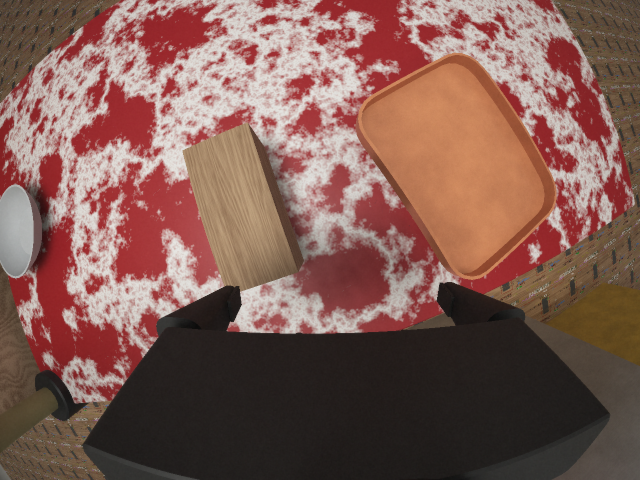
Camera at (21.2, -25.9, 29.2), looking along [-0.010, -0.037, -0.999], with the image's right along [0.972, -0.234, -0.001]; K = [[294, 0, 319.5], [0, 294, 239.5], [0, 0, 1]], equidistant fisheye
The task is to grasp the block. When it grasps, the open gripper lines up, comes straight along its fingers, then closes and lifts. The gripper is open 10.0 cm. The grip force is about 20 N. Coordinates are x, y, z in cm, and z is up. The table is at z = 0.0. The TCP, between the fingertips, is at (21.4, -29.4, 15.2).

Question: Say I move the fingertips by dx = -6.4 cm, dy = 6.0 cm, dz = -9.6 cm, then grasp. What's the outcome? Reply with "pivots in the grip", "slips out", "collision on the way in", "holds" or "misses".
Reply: holds

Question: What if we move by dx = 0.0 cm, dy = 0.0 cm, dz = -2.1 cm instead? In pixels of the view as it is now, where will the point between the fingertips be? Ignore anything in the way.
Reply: (338, 286)

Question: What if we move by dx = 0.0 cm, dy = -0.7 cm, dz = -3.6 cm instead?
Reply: (339, 292)

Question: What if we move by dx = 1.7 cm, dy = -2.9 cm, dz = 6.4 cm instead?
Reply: (425, 411)

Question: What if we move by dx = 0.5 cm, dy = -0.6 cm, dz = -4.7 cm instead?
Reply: (345, 286)
